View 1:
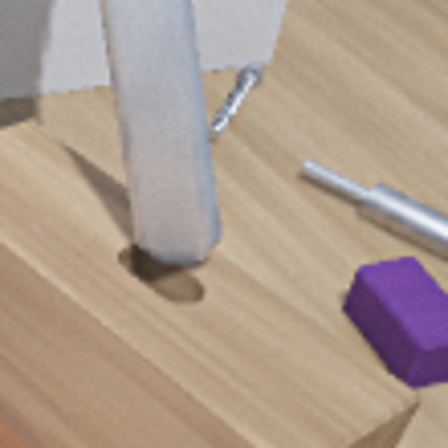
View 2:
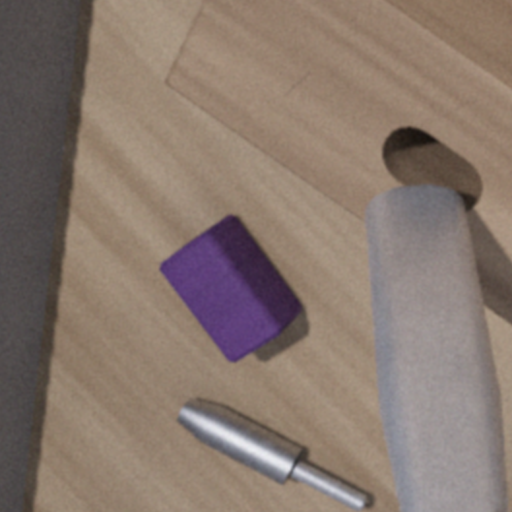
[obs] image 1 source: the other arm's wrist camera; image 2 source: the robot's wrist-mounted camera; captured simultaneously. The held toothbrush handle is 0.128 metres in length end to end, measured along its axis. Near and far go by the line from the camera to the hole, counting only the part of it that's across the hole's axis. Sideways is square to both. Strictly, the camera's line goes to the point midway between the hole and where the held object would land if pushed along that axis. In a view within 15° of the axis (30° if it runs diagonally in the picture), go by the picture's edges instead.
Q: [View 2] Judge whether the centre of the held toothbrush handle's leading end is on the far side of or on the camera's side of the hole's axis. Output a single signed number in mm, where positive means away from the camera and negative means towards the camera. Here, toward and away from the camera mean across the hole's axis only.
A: 5
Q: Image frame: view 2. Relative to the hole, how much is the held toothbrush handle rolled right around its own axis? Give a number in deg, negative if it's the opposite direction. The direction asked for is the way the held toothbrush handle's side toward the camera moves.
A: -31
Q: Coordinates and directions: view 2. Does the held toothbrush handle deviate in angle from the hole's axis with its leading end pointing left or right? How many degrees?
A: left, 24°
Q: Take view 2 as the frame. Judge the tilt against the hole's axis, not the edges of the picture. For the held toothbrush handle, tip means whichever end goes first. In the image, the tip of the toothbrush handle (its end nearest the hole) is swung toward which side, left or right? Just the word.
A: left
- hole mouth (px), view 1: (161, 273)
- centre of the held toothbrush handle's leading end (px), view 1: (181, 256)
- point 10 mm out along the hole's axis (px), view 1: (175, 233)
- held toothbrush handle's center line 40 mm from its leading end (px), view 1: (153, 63)
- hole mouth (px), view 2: (432, 170)
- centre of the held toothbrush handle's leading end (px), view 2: (413, 198)
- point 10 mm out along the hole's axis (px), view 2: (410, 195)
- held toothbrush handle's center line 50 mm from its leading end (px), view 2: (440, 399)
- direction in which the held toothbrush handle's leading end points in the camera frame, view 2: [-0.14, -0.55, 0.83]
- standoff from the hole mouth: 2 mm
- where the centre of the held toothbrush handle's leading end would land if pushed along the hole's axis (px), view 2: (418, 193)
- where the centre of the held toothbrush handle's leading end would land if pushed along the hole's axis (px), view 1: (178, 265)
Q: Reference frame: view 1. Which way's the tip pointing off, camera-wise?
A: Toward the camera.
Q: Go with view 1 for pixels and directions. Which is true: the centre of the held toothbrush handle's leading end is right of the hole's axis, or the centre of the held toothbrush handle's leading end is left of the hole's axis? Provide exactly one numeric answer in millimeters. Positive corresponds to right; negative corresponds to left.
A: 3
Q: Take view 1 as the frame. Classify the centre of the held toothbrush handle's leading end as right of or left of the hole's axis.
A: right
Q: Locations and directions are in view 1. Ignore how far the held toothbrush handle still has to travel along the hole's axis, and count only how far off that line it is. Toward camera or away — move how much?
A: 5 mm toward the camera.
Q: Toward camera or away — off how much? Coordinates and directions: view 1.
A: 5 mm away from the camera.
